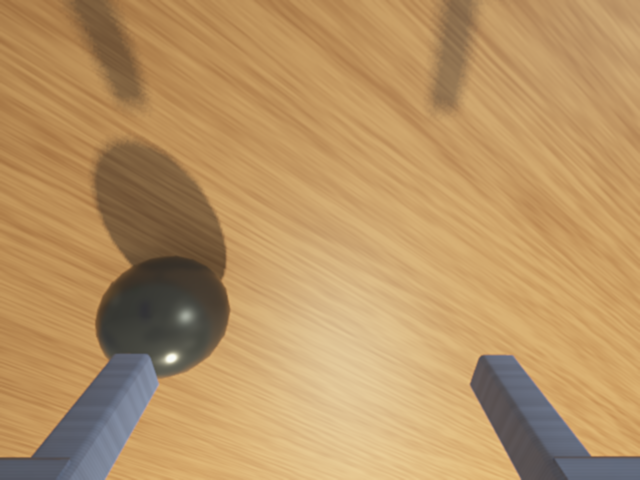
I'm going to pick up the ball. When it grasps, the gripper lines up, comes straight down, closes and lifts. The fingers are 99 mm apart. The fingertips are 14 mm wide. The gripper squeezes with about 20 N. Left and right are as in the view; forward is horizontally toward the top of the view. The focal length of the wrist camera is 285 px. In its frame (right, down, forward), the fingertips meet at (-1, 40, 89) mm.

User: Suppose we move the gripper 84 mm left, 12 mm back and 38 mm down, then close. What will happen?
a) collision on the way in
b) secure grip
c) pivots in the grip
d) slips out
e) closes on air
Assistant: b

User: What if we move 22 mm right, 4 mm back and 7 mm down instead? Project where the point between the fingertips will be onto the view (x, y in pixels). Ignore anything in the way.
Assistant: (378, 359)

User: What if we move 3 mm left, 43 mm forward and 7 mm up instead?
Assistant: (298, 261)

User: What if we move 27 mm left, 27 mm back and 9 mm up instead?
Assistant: (232, 451)

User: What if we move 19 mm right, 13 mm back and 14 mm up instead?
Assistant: (380, 443)

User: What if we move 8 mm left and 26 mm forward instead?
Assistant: (283, 301)

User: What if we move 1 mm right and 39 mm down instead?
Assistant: (317, 294)

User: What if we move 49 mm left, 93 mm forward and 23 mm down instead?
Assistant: (115, 21)

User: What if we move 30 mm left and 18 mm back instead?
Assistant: (227, 408)
